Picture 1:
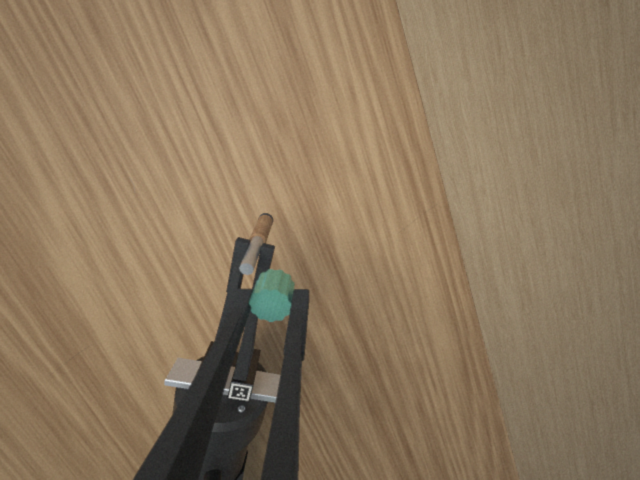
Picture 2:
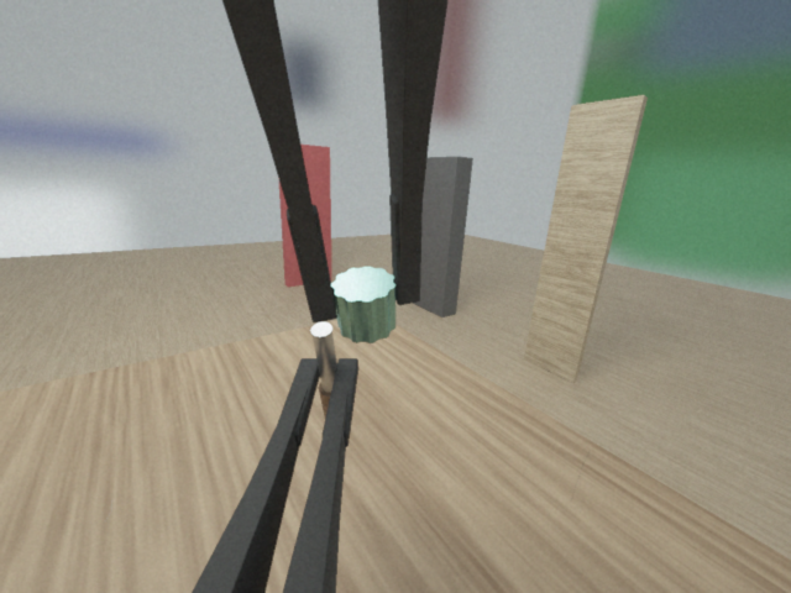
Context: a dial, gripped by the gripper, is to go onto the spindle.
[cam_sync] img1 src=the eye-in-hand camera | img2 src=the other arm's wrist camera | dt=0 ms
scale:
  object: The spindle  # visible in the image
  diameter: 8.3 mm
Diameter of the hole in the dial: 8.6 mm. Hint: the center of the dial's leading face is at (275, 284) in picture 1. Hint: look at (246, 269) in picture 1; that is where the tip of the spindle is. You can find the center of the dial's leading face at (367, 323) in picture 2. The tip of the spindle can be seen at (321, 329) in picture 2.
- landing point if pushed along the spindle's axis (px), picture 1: (276, 279)
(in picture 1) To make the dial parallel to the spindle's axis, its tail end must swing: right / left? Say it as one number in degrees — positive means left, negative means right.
-1.3
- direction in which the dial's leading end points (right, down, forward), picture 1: [0.01, -0.45, 0.89]
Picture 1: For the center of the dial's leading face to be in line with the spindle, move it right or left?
left
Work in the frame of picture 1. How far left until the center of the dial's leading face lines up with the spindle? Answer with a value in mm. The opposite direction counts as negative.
19.0
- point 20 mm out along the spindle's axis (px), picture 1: (238, 290)
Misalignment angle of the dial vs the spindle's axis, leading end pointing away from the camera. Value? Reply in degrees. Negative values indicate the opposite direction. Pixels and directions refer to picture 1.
0.9
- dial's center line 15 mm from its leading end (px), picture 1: (271, 301)
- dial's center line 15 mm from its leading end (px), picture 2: (364, 291)
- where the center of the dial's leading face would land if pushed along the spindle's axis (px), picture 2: (368, 333)
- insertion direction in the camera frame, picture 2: [0.00, 0.80, 0.60]
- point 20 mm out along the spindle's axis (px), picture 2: (314, 288)
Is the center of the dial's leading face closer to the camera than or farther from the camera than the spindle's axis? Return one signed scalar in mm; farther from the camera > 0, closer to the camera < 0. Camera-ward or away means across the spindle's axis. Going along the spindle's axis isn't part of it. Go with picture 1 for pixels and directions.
1.6
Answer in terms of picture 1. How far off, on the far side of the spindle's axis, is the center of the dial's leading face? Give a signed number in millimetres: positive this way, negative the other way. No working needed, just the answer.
1.6
